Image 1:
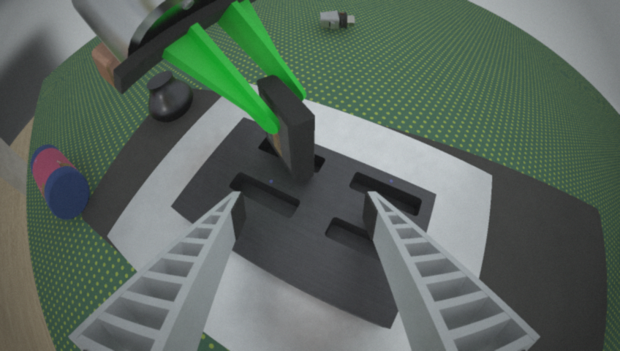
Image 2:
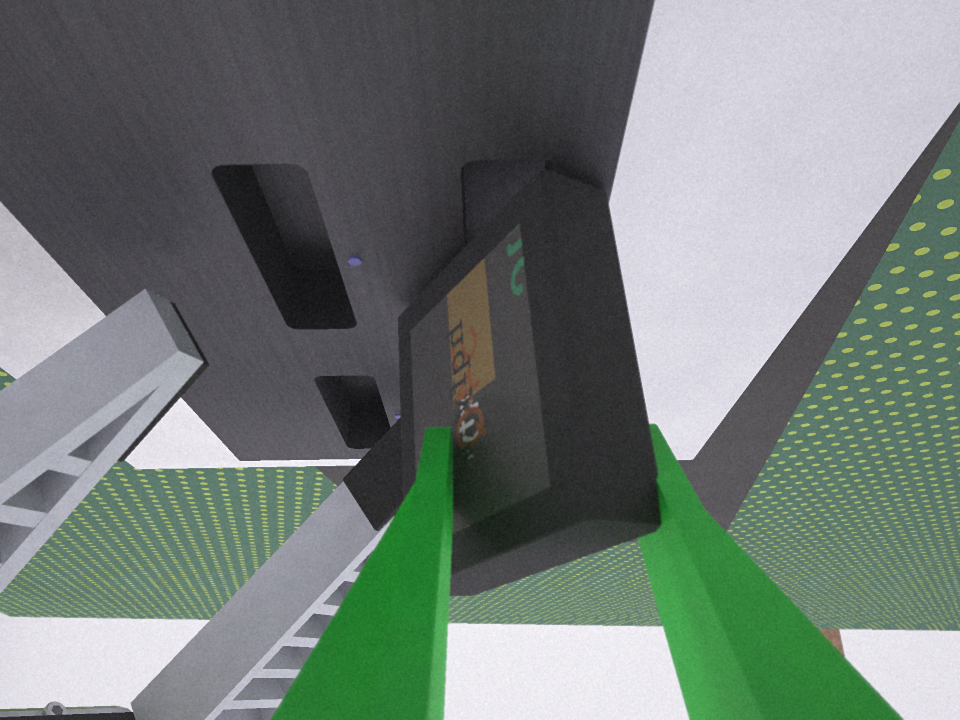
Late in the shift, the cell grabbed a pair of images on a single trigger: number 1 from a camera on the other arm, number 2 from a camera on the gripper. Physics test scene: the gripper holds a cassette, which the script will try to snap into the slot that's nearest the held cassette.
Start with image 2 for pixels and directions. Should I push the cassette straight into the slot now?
Not yet. Tilt the cassette's tail end 3.4° to the left, pivoting on its leading end. Turn it 31.9° anticlockwise, as seen from its tail end. Move the cassette 2 mm to the right. Then slide it straight in.

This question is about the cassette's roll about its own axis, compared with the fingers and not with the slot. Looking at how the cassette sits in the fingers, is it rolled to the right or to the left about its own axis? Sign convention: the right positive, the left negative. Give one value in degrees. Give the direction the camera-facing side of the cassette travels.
31.9

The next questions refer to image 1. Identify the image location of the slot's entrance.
(290, 153)

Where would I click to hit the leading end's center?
(288, 154)

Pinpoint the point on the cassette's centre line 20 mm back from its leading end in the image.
(286, 132)

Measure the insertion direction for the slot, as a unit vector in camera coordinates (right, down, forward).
[0.04, 0.52, 0.85]

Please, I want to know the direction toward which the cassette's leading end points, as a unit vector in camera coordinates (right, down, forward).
[0.02, 0.57, 0.82]

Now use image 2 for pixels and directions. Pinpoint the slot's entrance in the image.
(506, 257)

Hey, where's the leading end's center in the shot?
(490, 263)

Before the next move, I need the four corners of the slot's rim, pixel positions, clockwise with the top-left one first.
(460, 160), (558, 158), (538, 325), (468, 326)

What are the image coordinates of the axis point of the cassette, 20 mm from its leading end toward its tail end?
(502, 383)

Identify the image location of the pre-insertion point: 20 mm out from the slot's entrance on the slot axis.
(510, 376)

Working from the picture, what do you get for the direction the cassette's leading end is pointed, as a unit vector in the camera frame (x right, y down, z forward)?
[-0.07, -0.89, 0.44]

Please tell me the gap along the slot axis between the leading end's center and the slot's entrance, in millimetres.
1

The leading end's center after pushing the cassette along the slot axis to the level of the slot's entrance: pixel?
(490, 257)

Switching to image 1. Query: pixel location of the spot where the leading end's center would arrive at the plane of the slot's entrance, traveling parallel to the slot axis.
(288, 155)

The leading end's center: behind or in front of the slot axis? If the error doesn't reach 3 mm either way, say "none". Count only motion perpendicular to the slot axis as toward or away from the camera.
none

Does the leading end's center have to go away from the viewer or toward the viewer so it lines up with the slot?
away

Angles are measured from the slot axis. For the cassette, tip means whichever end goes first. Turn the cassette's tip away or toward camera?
away
